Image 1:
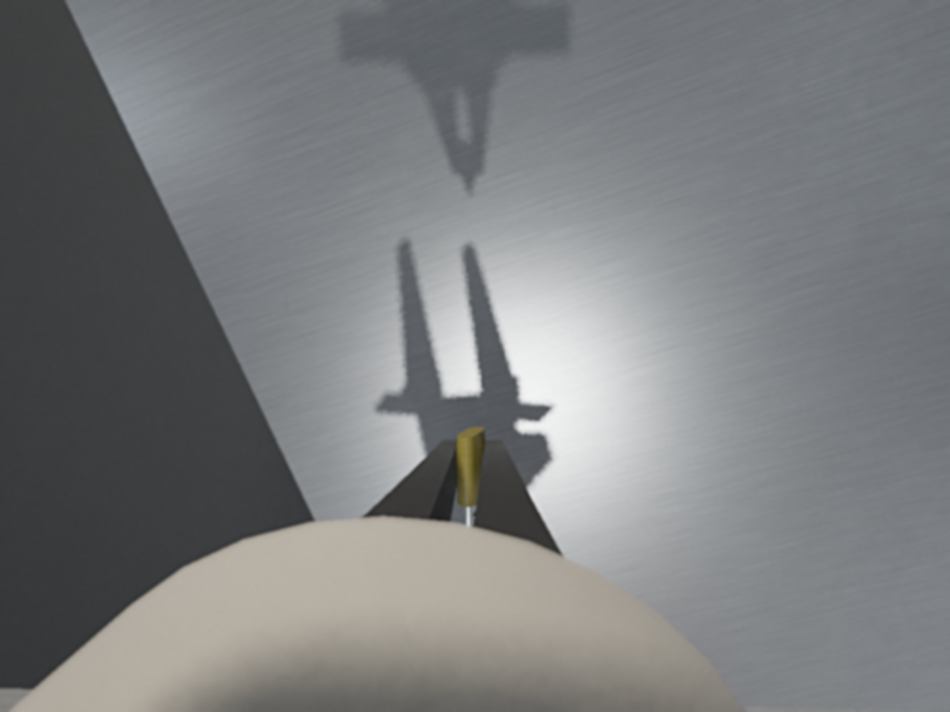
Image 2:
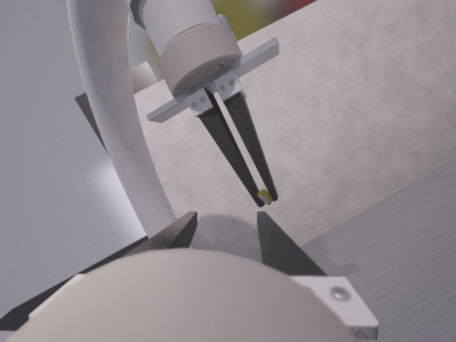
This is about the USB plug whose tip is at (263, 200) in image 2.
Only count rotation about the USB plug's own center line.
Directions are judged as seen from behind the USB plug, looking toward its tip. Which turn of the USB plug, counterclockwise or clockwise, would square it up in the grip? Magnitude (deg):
counterclockwise, 21.8°
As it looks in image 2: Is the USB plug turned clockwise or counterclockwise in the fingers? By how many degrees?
counterclockwise, 21.8°
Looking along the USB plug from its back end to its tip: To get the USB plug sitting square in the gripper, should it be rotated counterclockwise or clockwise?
counterclockwise
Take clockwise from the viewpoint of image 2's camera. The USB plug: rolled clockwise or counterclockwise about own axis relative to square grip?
counterclockwise
